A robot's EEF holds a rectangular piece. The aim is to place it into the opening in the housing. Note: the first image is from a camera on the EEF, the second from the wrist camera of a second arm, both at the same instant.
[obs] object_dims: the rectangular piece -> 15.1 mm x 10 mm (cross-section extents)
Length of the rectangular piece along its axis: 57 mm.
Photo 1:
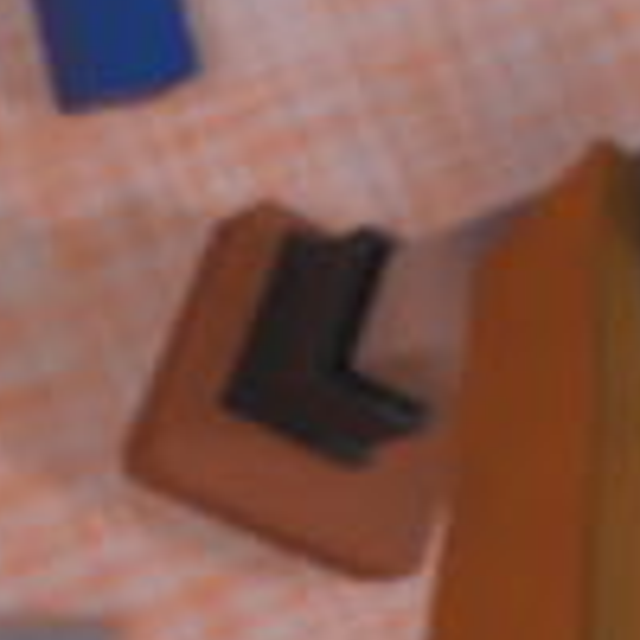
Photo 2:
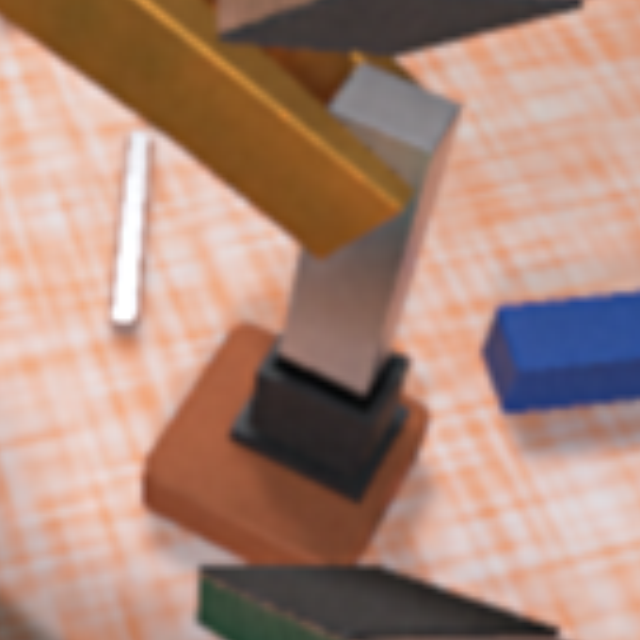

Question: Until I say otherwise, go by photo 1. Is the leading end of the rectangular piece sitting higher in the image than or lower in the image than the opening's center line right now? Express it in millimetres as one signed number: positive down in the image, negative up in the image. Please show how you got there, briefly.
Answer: Tip at [407, 328], opening at [395, 328]
Gap along the axis ≈ 3.2 mm
Pushed straight in, it lands at [394, 332]
Its miss has a component of 2.8 px down in the image
Scale that way ≈ 8.68 px/mm
Offset = 2.8 / 8.68 = 0.3 mm
So: 0.3

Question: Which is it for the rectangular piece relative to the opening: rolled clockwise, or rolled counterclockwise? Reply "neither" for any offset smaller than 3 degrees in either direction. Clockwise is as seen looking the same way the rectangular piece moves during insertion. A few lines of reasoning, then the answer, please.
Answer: Across its tip, its midline runs from [387, 387] to [428, 269]
Matched to the opening, that would run from [387, 387] to [428, 269]
So it's rolled about 0°
So: neither
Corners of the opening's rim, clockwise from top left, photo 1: [375, 240], [462, 285], [417, 417], [326, 373]
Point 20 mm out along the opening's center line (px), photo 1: [485, 300]
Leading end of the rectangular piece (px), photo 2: [334, 351]
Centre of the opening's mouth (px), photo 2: [334, 364]
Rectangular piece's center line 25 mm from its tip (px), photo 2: [359, 254]
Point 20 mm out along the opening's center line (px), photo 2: [353, 289]
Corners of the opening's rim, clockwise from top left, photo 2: [302, 315], [399, 360], [367, 414], [269, 367]
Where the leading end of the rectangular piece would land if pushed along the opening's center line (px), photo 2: [332, 363]
